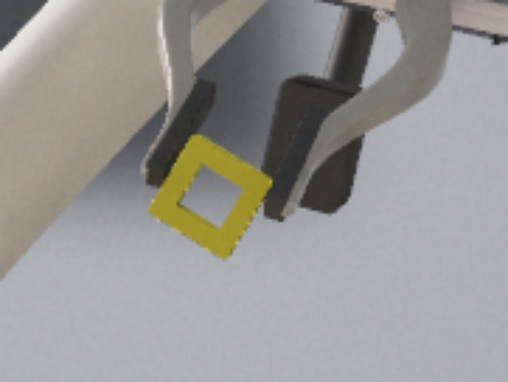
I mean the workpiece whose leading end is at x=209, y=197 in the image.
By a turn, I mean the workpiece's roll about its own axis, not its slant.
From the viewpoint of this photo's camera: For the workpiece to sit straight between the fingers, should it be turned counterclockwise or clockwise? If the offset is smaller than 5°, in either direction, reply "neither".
counterclockwise
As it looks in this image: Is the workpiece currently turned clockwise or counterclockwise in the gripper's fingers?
clockwise
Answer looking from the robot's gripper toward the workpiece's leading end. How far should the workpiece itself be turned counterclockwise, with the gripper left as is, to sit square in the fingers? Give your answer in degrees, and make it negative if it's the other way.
-17
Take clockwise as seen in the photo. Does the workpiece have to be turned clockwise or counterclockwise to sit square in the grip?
counterclockwise
